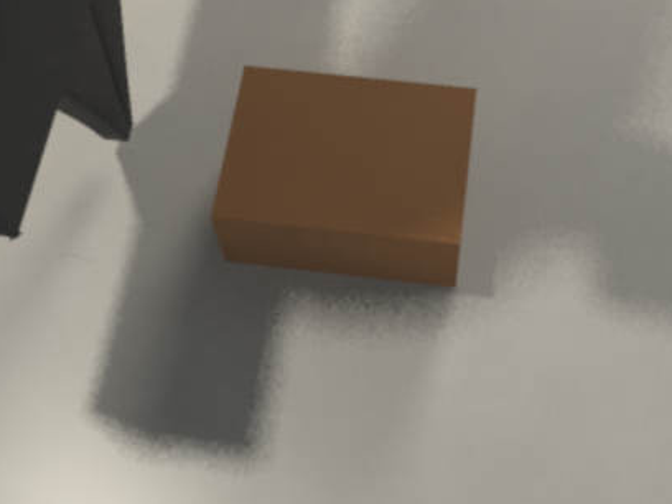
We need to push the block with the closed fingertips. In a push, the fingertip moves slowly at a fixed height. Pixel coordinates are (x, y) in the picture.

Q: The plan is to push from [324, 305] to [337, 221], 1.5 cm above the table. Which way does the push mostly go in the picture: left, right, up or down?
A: up

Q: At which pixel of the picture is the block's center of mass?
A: [349, 175]

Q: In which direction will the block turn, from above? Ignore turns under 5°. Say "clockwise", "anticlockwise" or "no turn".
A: no turn
